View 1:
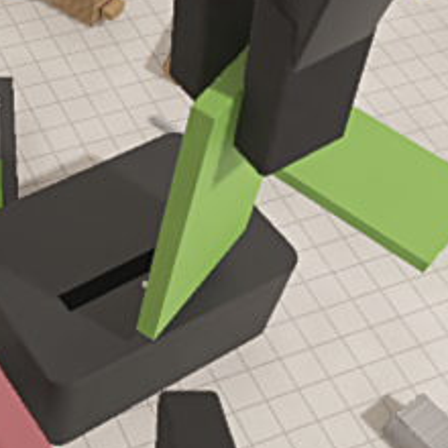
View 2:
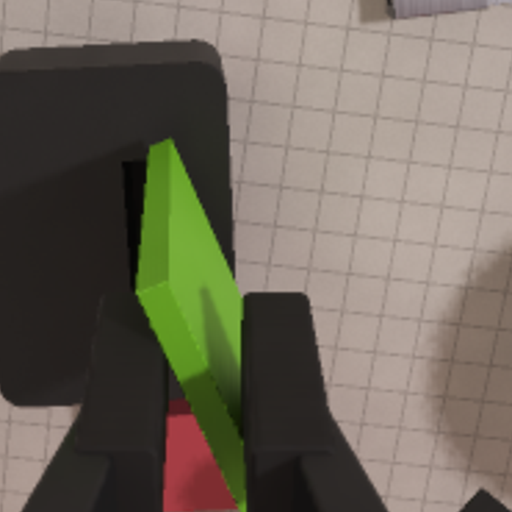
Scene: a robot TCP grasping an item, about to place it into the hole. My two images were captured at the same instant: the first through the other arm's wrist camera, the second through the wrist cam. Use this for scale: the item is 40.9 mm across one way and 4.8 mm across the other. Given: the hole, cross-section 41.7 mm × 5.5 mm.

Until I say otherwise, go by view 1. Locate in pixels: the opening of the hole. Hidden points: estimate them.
x=133, y=269
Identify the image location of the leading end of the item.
x=192, y=277
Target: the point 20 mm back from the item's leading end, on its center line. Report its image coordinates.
x=207, y=228
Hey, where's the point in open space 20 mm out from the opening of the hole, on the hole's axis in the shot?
x=145, y=219
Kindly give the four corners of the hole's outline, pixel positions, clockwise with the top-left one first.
x=57, y=295, x=192, y=228, x=205, y=243, x=69, y=312
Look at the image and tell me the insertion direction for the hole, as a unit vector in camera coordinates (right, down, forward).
[-0.06, 0.58, 0.81]
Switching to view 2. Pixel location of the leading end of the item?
x=199, y=230
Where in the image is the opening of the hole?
x=141, y=254
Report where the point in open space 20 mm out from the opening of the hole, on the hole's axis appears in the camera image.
x=137, y=288
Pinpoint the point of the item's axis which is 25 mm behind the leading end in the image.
x=202, y=276
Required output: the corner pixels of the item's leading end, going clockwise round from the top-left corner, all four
x=149, y=146, x=170, y=137, x=247, y=309, x=226, y=318
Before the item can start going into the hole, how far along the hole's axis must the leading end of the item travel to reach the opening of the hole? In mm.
7.3 mm
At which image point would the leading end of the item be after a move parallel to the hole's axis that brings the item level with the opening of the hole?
x=199, y=219
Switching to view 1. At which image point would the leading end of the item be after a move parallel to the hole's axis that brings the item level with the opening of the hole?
x=186, y=294
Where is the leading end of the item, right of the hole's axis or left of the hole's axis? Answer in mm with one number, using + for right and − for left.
14.4
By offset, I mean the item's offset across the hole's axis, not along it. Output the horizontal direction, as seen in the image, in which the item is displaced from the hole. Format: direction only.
right
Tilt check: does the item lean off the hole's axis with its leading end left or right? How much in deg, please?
0.9° right
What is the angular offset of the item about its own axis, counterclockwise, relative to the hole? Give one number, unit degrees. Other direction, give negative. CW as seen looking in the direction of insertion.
20.1
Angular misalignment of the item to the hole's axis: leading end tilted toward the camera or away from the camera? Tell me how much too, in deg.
1.4° away
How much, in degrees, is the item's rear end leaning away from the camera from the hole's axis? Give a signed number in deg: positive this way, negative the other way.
-1.4
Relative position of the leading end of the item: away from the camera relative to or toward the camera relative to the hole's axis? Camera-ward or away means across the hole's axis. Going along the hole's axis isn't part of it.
toward
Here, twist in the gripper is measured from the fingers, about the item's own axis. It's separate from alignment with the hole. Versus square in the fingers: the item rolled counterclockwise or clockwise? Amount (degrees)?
22.9° counterclockwise
